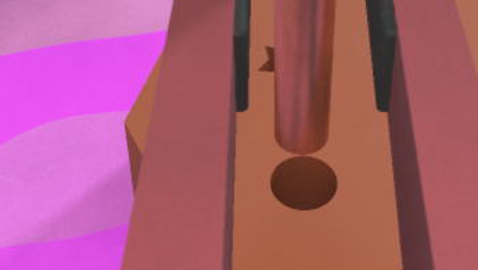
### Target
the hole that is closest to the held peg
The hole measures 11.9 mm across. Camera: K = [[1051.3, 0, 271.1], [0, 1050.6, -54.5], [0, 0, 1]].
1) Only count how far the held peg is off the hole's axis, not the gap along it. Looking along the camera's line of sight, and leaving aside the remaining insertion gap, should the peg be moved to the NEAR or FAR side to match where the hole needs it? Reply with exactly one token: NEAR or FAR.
FAR
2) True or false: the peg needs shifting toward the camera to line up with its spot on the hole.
False
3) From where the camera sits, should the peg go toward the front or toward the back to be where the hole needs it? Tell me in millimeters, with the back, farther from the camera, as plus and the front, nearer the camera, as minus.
+3.7 mm
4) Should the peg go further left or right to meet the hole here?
right
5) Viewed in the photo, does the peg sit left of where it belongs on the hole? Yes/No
Yes
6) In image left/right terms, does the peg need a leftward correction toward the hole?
No
